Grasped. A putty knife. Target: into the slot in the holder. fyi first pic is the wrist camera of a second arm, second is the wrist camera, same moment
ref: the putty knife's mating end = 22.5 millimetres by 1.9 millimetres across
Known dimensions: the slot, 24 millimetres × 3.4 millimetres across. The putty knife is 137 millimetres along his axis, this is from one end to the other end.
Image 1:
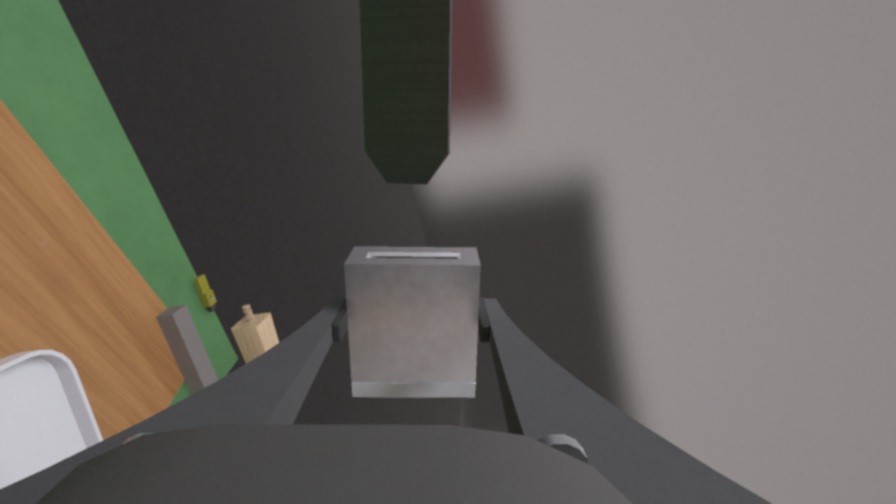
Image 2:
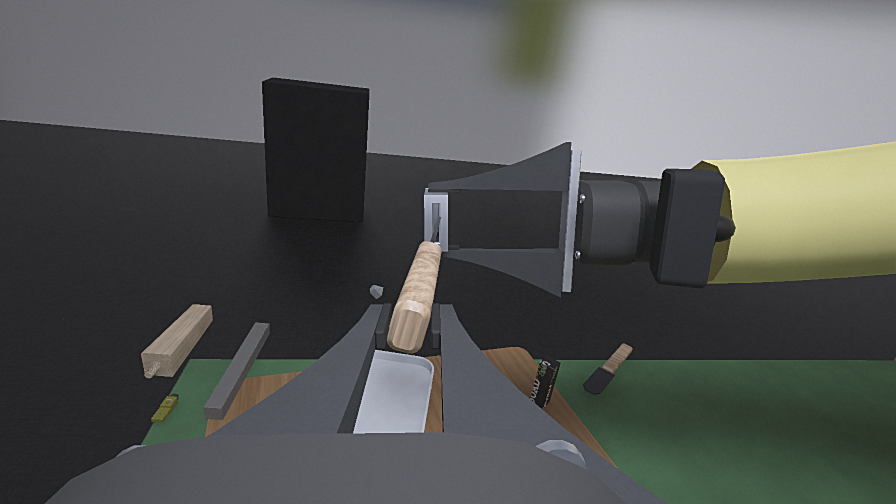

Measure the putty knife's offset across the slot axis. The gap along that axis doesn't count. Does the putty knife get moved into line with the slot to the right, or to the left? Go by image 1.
right
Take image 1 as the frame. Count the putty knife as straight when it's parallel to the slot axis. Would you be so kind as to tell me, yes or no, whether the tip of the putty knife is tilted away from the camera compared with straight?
No
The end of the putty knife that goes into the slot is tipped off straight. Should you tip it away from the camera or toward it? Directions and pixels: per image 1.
away
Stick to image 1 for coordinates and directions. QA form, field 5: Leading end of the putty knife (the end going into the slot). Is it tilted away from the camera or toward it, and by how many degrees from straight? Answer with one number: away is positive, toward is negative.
-3.1°
